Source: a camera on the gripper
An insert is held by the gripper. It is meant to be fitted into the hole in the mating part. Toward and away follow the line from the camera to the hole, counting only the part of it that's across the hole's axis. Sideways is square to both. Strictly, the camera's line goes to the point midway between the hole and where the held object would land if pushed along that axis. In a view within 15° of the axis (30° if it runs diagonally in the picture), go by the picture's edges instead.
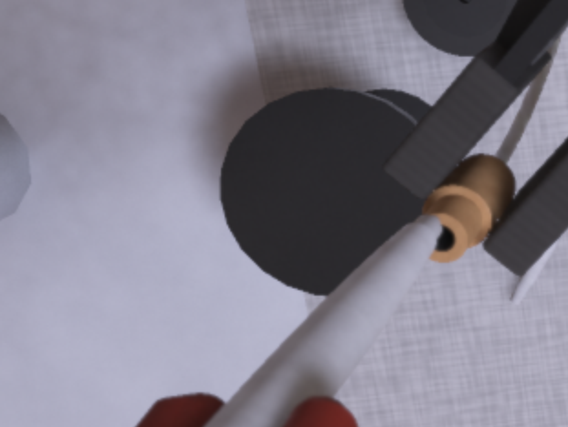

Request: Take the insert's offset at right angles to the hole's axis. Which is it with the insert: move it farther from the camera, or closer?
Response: Move it farther from the camera, 2.3 mm.
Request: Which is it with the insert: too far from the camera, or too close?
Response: Too close to the camera, 2.3 mm.
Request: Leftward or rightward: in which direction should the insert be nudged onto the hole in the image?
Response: Rightward
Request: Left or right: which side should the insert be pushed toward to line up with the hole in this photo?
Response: right
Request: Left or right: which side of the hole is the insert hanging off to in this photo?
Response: left
